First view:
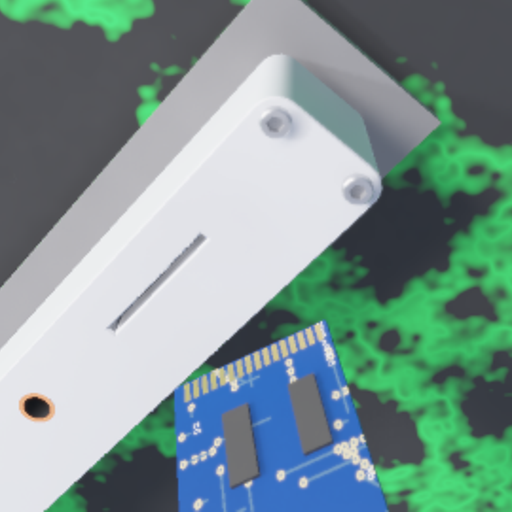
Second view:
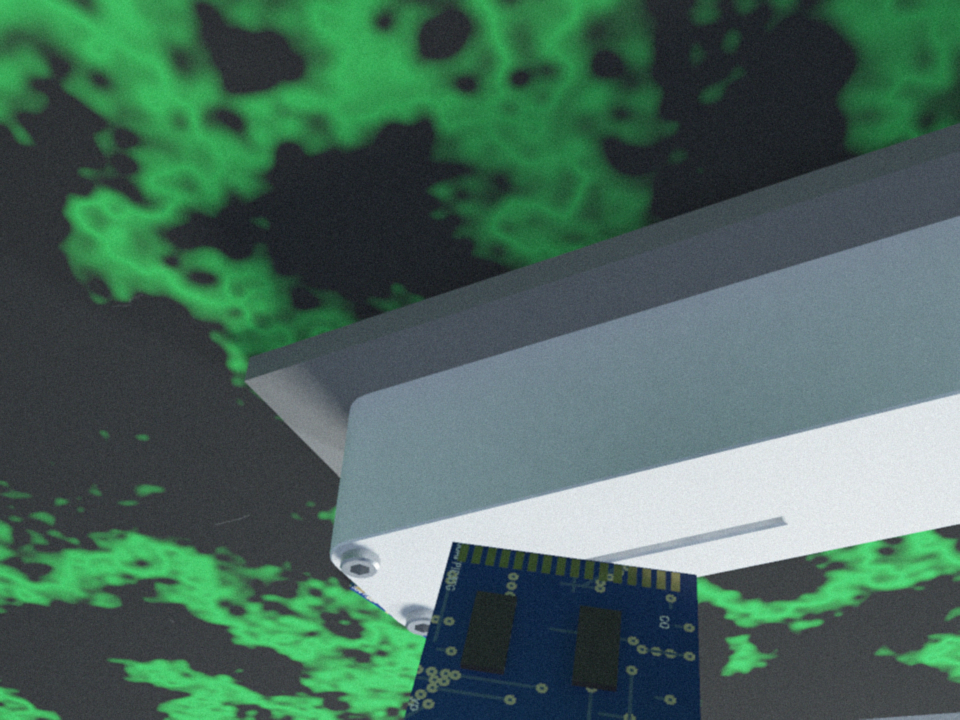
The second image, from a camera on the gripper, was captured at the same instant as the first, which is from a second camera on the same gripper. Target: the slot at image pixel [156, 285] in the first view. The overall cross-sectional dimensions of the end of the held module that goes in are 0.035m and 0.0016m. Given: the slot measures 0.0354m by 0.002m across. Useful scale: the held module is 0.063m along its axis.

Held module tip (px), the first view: (250, 355)
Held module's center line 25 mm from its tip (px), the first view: (274, 491)
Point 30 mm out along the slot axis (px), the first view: (115, 400)
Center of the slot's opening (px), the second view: (674, 544)
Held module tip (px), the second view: (572, 560)
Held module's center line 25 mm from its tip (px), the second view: (554, 704)
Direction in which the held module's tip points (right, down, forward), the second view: [0.16, -0.53, 0.83]
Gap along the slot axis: 12.2 mm
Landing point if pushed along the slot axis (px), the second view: (569, 489)
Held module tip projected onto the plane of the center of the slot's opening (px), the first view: (254, 313)
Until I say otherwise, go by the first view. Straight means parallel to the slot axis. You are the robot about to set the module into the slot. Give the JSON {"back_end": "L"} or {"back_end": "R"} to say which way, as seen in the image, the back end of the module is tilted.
{"back_end": "R"}
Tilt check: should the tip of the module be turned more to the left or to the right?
right
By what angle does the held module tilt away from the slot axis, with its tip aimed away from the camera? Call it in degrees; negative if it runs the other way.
-7.6
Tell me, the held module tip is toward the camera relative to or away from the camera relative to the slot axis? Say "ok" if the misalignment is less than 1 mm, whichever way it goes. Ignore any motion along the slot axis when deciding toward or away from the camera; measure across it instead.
Away
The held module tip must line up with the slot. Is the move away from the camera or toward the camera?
Toward
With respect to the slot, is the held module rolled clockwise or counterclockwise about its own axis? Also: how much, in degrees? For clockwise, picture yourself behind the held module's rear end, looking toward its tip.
Clockwise, 25.4 degrees
